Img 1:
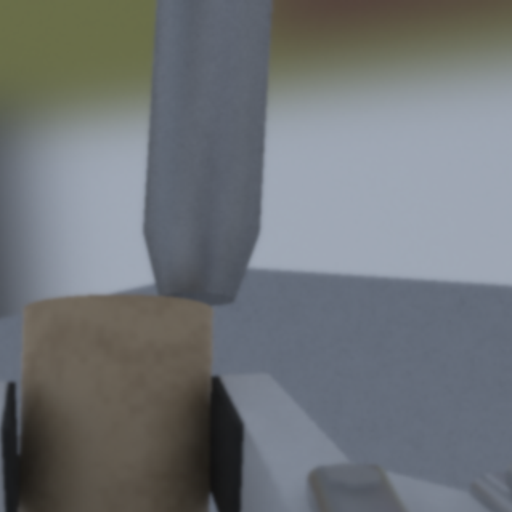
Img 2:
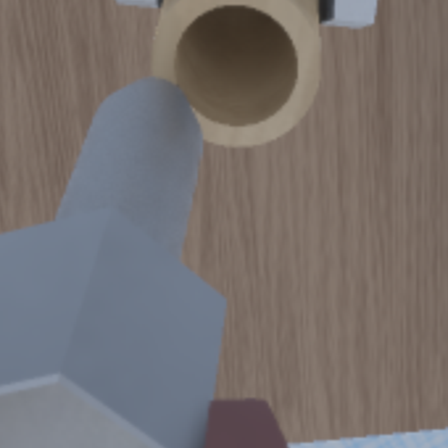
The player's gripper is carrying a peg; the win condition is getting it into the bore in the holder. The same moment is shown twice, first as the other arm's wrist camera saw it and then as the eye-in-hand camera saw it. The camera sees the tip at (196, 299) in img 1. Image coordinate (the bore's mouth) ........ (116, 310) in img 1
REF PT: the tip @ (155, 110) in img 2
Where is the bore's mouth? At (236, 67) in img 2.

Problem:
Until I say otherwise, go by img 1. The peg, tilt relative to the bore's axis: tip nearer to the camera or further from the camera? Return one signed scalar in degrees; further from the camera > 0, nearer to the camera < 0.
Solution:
-1
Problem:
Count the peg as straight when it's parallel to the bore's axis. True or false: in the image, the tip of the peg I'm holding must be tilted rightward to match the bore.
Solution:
True
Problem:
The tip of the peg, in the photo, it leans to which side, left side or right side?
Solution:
left
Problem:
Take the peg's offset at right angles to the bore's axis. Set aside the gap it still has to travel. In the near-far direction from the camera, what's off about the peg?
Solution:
It's too far from the camera.
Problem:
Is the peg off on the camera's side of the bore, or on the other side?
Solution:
the other side
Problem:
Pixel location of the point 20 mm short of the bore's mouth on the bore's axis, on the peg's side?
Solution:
(120, 165)
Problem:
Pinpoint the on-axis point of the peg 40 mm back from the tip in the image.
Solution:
(212, 25)
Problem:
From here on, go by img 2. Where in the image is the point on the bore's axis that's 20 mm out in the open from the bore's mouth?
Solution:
(231, 125)
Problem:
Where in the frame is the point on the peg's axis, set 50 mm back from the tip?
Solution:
(102, 293)
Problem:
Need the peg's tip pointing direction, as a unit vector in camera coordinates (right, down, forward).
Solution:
[0.04, -0.65, 0.75]
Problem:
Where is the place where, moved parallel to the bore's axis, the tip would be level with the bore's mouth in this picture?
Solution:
(157, 102)
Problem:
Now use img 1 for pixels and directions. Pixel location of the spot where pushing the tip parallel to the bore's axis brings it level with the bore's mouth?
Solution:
(196, 319)
